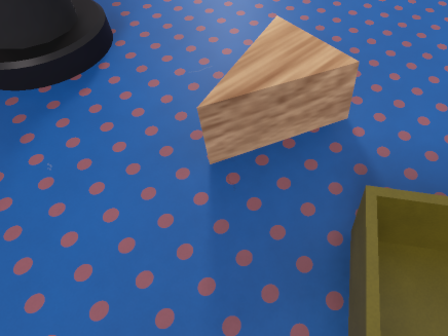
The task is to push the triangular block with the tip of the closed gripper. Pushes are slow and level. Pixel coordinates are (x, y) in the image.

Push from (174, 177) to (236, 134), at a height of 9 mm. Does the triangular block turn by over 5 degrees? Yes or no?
No

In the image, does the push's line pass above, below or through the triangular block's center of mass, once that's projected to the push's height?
Through it

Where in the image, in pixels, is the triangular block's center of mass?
(281, 87)

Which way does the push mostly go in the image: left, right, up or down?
right
